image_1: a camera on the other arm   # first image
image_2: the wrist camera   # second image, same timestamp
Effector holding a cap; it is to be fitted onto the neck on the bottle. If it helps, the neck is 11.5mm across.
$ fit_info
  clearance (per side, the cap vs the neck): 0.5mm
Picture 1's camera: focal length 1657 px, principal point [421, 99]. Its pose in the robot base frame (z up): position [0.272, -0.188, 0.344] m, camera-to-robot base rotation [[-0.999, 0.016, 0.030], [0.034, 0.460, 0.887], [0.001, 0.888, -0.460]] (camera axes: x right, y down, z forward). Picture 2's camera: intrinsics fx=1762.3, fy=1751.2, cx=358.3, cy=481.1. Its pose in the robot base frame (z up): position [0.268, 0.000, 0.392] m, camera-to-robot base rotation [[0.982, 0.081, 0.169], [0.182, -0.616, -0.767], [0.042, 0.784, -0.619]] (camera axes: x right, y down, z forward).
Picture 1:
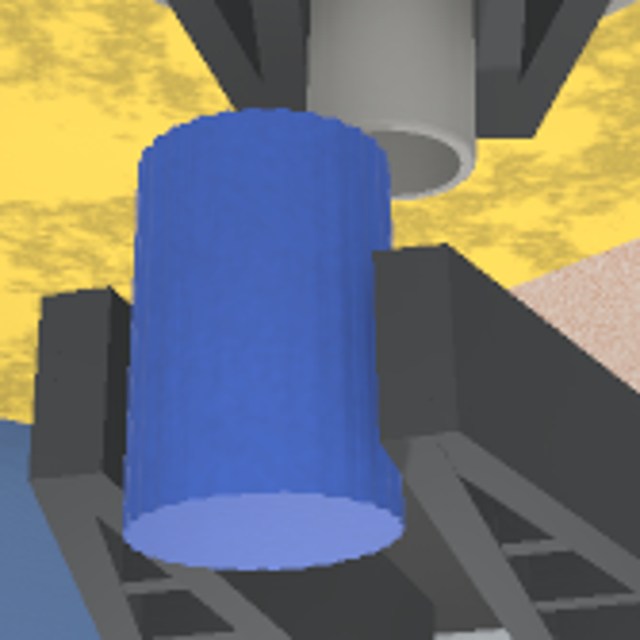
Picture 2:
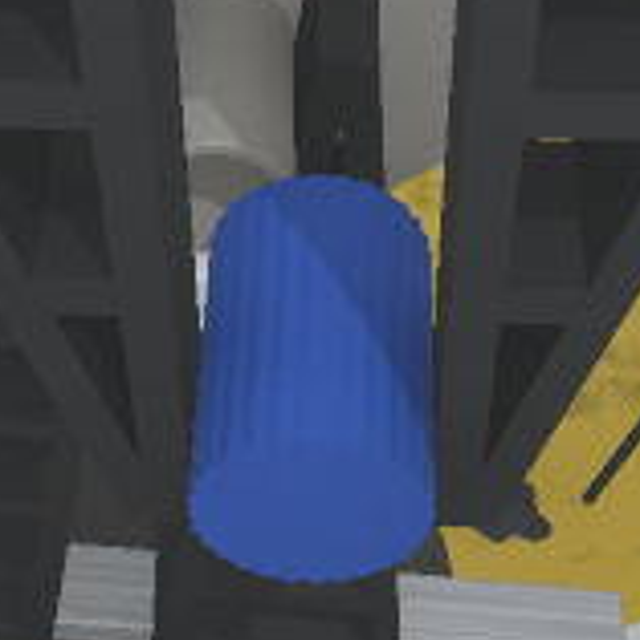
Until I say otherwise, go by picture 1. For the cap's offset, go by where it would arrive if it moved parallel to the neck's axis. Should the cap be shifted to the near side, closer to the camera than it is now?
No
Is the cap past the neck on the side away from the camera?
No
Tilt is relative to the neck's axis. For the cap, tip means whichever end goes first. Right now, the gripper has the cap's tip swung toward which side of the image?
Left
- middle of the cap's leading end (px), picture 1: [264, 170]
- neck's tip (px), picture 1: [390, 164]
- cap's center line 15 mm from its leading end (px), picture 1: [264, 390]
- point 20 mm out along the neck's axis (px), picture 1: [387, 457]
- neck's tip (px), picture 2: [215, 201]
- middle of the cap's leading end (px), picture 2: [320, 254]
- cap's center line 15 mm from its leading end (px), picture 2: [315, 411]
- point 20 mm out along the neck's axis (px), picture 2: [211, 416]
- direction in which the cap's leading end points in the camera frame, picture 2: [0.01, -0.80, 0.59]
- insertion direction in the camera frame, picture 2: [-0.03, -0.81, 0.59]
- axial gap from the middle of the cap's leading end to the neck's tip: 1.6 mm
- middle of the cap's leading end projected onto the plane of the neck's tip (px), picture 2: [320, 238]
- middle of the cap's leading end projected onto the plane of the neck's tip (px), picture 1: [265, 148]
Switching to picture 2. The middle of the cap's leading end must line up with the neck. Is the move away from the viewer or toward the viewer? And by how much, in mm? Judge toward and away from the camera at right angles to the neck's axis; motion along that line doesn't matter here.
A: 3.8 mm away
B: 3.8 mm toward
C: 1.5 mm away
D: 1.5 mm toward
B
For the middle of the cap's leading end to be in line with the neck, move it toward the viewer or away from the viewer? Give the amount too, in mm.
3.8 mm toward
